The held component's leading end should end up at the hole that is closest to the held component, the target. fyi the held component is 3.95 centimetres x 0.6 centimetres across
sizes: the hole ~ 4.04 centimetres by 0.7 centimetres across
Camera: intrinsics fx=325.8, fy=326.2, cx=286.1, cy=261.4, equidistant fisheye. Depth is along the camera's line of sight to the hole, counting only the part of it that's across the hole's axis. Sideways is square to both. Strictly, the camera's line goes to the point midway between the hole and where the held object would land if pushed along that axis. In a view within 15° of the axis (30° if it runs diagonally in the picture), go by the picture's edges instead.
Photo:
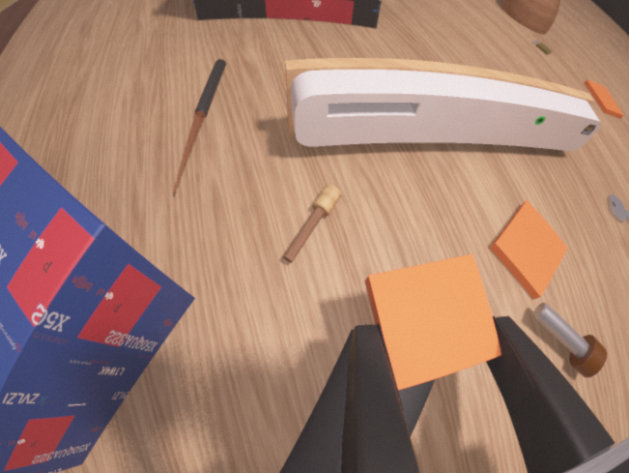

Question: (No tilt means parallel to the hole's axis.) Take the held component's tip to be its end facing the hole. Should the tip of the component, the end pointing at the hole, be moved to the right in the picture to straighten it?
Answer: Yes

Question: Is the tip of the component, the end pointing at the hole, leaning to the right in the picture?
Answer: No
